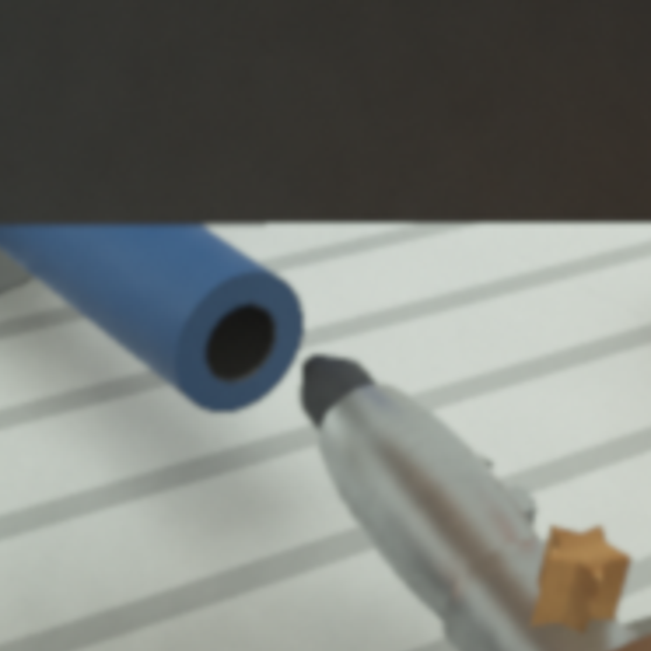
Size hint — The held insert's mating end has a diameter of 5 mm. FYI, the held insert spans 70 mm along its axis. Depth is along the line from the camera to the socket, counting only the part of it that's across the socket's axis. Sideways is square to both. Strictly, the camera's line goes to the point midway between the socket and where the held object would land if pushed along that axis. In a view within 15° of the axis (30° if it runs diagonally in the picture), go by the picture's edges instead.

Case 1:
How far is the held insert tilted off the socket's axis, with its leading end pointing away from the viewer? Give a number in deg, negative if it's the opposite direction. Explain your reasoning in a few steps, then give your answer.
If it were straight, the held insert would be seen about 45° from end-on
It's seen about 44° from end-on
Its tail end leans 45 - 44 = 1° toward the viewer, so its leading end points away from the viewer
Answer: 1

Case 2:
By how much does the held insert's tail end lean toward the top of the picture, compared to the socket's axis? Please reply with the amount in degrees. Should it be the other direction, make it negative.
-11
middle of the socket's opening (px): (241, 343)
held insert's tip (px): (314, 366)
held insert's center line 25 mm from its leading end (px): (507, 599)
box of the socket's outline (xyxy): [207, 305, 274, 380]
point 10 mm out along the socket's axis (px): (324, 403)
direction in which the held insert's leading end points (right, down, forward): [-0.50, -0.52, 0.69]
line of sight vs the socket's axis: 42°
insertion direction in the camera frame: [-0.64, -0.38, 0.67]
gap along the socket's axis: 7.7 mm
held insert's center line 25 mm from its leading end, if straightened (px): (565, 540)
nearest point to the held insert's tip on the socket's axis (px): (304, 389)
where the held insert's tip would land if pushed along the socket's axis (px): (250, 321)
